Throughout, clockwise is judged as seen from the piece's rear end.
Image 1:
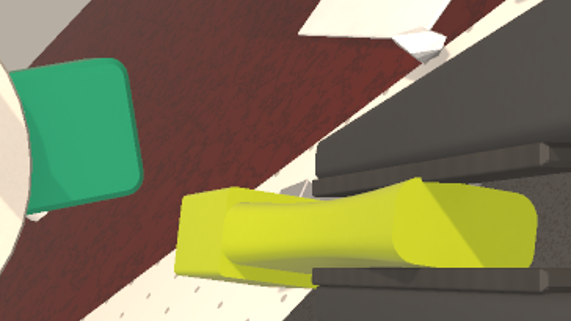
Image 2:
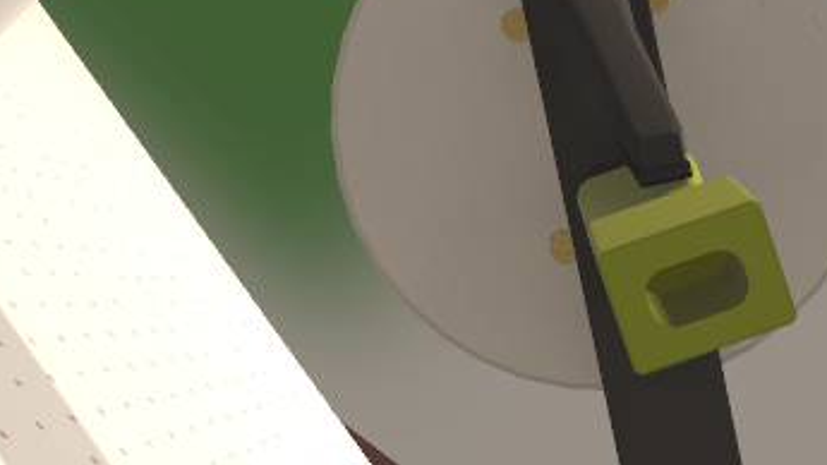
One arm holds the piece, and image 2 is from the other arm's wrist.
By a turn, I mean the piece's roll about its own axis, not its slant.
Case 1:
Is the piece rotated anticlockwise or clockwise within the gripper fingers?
Clockwise
